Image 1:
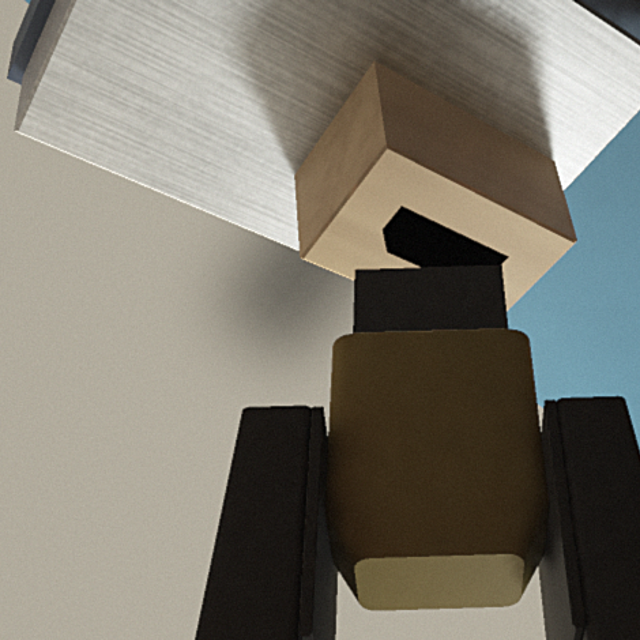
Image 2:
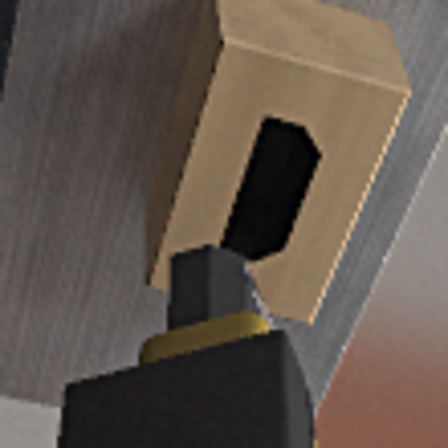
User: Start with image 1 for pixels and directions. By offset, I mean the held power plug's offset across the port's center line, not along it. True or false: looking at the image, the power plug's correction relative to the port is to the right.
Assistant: True
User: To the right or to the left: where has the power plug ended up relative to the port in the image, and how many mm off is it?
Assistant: To the left, 2.3 mm
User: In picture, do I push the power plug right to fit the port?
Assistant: Yes
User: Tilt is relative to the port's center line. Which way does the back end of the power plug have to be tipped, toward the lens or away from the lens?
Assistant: Away from the lens
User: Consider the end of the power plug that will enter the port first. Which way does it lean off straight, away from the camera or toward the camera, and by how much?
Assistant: Away from the camera, 4°
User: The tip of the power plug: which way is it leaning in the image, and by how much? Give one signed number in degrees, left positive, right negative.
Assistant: -5°
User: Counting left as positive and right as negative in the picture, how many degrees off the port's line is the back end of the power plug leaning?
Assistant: 5°
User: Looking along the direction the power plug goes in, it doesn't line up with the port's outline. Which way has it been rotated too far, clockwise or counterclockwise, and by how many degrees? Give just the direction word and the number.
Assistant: counterclockwise 36
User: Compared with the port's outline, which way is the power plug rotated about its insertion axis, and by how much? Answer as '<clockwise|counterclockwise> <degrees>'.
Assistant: counterclockwise 36
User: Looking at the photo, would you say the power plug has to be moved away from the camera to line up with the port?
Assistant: Yes
